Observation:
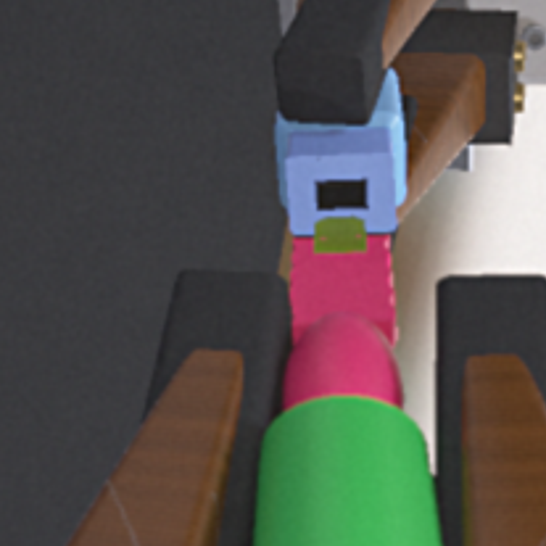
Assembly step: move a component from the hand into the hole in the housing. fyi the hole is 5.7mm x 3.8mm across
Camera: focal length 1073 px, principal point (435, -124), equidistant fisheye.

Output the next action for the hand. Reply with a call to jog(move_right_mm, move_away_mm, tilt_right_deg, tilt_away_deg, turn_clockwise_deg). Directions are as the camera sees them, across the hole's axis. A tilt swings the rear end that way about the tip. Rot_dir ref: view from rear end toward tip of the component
jog(0.1, 0.0, 0, 0, 0)

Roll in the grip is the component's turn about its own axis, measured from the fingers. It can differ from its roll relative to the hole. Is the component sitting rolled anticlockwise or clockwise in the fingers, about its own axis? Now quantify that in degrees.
Anticlockwise, 0.1°
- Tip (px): (340, 223)
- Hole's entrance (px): (341, 194)
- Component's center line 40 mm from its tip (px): (345, 488)
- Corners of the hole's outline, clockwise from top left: (314, 180), (367, 178), (368, 209), (316, 210)
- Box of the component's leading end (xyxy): [326, 215, 354, 231]
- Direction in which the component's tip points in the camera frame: [-0.09, -0.19, 0.98]

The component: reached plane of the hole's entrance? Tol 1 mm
No
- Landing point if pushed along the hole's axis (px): (340, 194)
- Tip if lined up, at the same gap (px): (342, 223)
